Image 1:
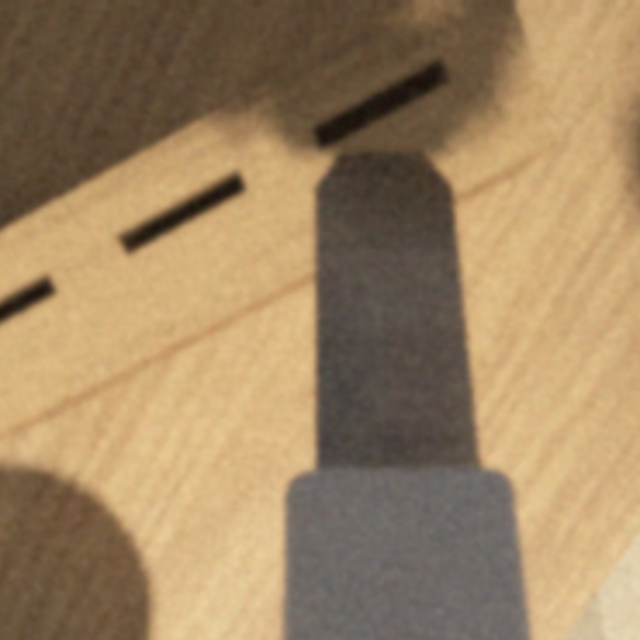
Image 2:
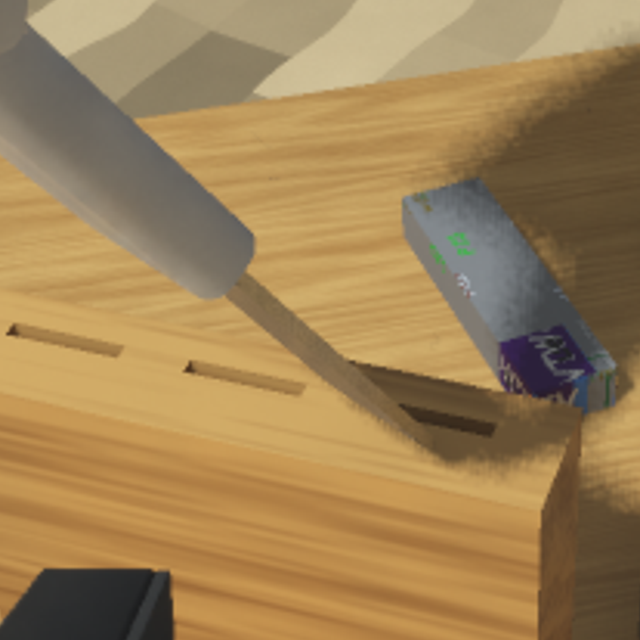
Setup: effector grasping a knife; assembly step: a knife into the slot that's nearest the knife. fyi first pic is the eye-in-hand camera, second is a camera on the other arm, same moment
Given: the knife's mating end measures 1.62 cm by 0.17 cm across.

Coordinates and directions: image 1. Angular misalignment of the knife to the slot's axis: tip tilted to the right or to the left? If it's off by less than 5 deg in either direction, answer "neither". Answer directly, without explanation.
neither

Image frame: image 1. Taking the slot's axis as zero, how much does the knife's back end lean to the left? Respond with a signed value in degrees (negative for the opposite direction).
-1.4

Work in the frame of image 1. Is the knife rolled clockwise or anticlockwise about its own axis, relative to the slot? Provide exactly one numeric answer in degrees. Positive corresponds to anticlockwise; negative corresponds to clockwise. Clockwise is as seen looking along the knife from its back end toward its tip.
-24.9

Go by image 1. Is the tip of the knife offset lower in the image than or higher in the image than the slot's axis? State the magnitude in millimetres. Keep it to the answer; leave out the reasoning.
Lower, 5.4 mm

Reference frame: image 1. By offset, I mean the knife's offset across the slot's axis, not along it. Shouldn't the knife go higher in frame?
Yes

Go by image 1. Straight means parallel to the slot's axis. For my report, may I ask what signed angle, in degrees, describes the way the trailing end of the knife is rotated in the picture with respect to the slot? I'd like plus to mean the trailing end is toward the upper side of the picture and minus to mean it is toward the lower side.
-32.5°

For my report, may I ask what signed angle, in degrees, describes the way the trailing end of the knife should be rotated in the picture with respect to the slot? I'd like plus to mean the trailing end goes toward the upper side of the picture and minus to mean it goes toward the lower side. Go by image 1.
+32.5°
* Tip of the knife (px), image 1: (381, 156)
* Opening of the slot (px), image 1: (380, 105)
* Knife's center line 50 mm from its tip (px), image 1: (395, 427)
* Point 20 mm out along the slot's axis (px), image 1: (380, 81)
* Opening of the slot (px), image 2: (433, 417)
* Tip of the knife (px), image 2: (404, 430)
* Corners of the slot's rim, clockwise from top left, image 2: (375, 398), (497, 424), (491, 437), (368, 411)
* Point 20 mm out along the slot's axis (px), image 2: (428, 298)
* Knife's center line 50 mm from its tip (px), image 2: (221, 273)
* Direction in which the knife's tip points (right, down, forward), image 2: [0.35, 0.26, 0.90]
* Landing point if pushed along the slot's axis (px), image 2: (405, 439)
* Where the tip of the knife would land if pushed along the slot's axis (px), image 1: (381, 157)

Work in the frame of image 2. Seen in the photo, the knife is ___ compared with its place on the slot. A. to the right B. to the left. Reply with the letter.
B

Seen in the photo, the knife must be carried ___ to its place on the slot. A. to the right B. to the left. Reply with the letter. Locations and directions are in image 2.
A

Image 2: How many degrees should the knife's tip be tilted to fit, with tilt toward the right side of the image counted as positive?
-21.4°

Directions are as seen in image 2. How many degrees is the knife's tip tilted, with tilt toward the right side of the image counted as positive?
21.4°
